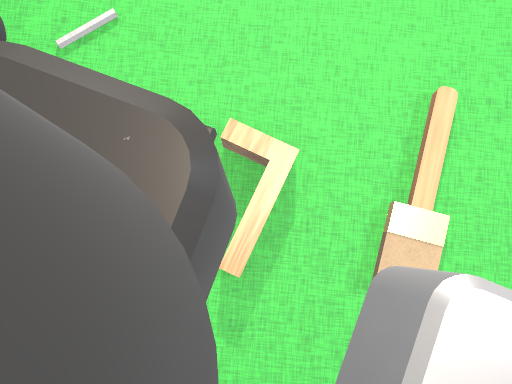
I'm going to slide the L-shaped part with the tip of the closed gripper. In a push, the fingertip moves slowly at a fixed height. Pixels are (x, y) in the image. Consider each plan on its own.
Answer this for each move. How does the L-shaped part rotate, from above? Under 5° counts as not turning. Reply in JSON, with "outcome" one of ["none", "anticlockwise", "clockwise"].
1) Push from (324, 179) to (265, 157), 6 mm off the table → {"outcome": "anticlockwise"}
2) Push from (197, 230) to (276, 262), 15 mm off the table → {"outcome": "anticlockwise"}
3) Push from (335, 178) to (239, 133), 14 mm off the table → {"outcome": "anticlockwise"}
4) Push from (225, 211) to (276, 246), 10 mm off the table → {"outcome": "anticlockwise"}
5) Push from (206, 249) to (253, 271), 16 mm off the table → {"outcome": "anticlockwise"}
